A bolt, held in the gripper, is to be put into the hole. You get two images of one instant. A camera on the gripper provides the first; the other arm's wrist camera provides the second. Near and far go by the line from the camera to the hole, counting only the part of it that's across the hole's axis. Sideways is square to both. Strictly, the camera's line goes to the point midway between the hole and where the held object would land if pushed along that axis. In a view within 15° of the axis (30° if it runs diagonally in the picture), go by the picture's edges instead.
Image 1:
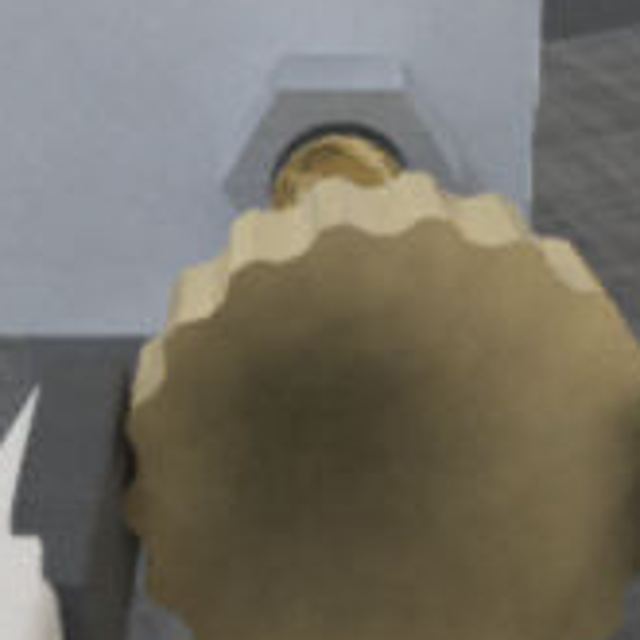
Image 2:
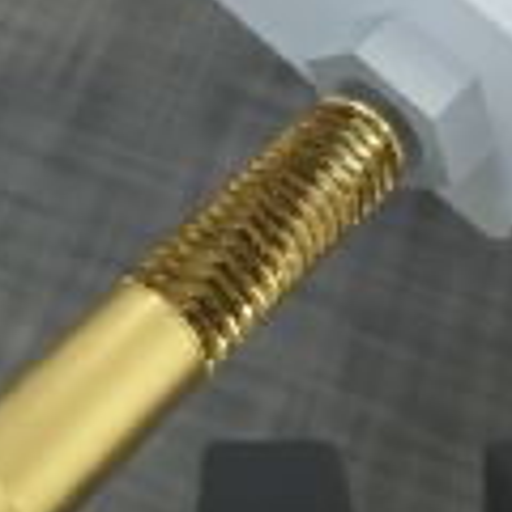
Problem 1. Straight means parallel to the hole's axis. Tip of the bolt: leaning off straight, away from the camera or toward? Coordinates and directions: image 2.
Away
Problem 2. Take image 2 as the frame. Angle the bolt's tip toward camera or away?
toward
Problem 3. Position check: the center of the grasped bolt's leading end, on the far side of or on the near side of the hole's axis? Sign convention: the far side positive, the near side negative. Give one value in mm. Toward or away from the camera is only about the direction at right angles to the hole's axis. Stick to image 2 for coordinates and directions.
0
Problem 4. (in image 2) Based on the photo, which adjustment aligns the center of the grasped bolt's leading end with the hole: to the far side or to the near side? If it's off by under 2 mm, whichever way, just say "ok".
ok
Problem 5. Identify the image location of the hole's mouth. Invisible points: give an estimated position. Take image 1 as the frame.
[341, 187]
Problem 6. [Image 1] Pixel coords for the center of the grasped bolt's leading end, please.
[341, 202]
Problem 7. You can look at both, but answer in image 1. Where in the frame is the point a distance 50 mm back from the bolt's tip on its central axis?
[362, 302]
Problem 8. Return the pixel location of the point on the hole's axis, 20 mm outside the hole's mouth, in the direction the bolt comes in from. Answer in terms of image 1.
[341, 254]
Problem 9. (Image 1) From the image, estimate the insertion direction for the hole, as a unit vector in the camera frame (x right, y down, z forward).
[-0.01, -0.55, 0.84]
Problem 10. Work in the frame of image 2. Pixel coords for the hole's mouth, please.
[377, 123]
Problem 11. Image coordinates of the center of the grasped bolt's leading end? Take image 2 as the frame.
[359, 140]
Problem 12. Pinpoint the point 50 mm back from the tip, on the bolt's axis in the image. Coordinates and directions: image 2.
[169, 323]
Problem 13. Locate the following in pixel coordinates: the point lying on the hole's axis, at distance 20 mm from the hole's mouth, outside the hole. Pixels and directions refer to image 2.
[300, 196]
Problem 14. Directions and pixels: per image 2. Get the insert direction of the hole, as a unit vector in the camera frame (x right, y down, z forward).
[0.70, -0.60, 0.39]
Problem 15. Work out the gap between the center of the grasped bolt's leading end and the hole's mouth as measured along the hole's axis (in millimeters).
5 mm
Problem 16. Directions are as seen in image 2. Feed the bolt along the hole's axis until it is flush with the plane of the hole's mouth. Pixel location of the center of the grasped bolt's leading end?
[377, 123]
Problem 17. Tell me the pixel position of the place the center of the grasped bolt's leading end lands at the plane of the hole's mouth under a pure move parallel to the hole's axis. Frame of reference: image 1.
[341, 187]
